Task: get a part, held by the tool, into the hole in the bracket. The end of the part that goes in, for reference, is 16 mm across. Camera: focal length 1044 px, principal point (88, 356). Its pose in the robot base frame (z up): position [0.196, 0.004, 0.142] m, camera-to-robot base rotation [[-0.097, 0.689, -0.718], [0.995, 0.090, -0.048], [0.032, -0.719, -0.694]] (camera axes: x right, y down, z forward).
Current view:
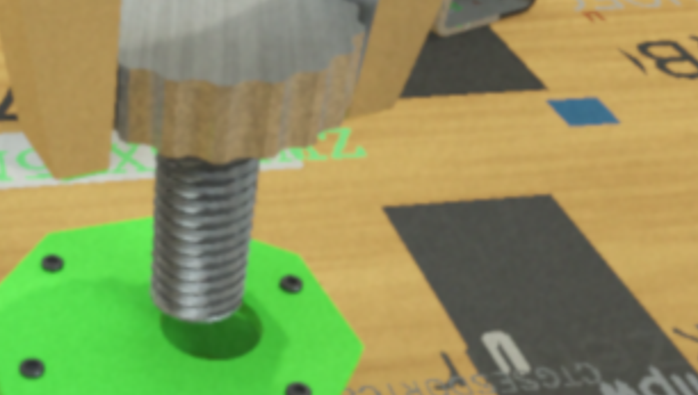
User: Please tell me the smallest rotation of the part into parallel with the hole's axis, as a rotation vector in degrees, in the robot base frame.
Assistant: [-2, 1, 0]
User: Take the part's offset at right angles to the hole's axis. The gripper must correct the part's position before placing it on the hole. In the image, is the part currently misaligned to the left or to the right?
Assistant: To the left
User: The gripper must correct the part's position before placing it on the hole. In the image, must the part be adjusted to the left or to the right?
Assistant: To the right
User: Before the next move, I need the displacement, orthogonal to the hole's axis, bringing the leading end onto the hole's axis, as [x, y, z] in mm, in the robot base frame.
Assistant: [4.6, 2.7, 0.0]
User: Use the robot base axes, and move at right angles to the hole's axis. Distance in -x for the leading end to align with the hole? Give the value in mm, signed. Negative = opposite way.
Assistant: -4.6
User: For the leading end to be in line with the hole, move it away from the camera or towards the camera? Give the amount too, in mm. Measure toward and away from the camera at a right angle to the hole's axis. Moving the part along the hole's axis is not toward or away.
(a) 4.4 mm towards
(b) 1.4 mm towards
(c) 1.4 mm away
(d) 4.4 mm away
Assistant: a
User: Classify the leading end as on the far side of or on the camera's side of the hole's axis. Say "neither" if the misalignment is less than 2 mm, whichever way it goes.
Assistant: far side
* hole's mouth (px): (211, 324)
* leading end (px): (196, 294)
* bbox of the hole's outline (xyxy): [159, 291, 262, 361]
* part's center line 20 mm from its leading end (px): (204, 194)
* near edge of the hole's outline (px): (206, 360)
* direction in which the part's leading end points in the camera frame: [0.01, 0.73, 0.68]
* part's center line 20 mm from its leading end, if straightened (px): (210, 195)
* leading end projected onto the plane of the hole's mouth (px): (195, 305)
